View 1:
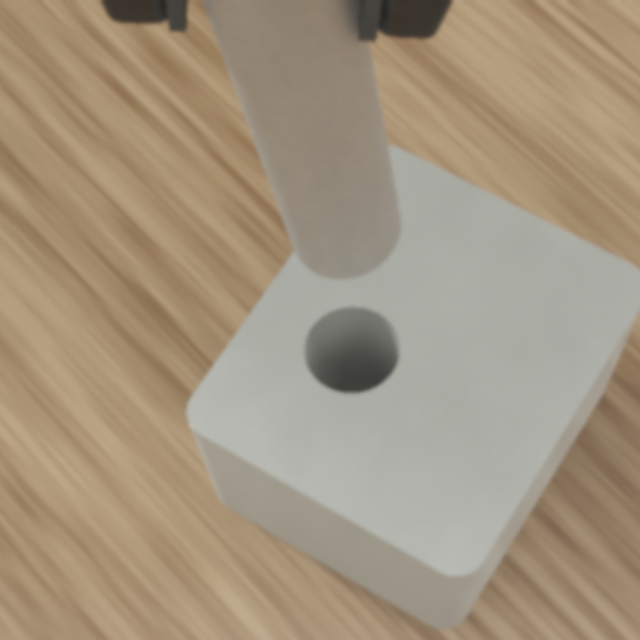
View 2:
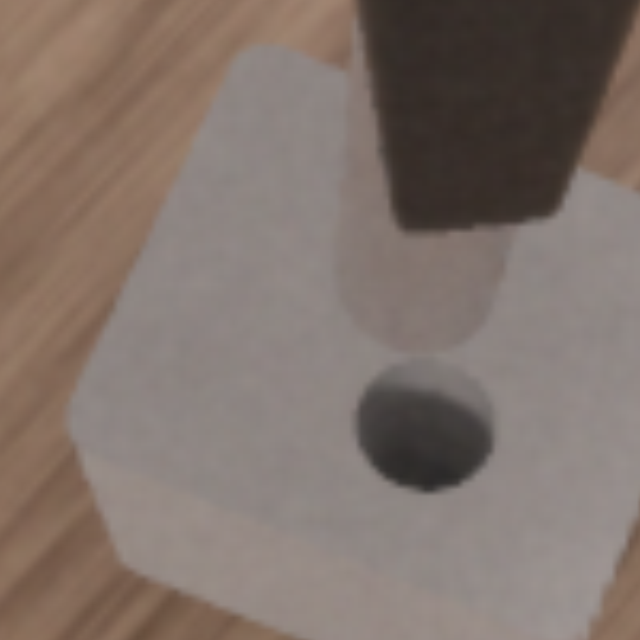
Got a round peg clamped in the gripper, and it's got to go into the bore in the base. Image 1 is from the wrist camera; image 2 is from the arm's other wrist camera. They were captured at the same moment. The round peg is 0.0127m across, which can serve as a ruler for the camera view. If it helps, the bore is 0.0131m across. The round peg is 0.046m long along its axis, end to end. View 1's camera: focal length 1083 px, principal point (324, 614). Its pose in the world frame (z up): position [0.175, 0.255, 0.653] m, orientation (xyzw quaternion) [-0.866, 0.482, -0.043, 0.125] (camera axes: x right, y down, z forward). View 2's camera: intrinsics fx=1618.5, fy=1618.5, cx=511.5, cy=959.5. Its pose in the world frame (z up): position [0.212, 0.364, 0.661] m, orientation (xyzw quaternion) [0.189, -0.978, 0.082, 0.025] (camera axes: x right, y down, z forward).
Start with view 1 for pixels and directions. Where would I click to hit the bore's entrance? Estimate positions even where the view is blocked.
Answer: (352, 349)
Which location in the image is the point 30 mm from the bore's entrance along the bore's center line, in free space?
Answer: (346, 213)
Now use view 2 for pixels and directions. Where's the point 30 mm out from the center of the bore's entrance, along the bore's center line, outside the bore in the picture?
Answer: (437, 232)
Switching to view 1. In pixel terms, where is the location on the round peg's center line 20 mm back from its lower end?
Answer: (316, 119)
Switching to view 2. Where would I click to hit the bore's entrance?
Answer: (426, 424)
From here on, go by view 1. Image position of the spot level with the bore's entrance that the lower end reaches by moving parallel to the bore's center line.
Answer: (351, 339)
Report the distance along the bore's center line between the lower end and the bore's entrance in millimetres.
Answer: 24 mm
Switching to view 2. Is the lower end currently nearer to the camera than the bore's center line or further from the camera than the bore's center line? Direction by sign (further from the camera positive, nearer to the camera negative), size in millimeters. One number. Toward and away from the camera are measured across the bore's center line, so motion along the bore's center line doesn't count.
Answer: 0
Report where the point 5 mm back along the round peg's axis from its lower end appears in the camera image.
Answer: (421, 248)
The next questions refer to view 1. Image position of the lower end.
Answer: (347, 233)
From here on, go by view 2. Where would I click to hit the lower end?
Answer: (415, 279)
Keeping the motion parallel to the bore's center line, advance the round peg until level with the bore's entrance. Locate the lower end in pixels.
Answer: (409, 427)
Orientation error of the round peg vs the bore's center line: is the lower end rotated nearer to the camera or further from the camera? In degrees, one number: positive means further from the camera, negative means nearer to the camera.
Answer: 6
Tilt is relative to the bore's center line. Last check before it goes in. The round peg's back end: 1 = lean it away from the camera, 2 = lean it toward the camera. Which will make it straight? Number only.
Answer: 1
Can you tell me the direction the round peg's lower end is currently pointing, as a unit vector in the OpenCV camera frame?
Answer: [-0.15, 0.03, 0.99]
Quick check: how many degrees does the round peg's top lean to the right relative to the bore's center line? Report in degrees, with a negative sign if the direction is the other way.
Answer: 4
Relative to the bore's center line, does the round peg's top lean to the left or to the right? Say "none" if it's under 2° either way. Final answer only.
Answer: Right
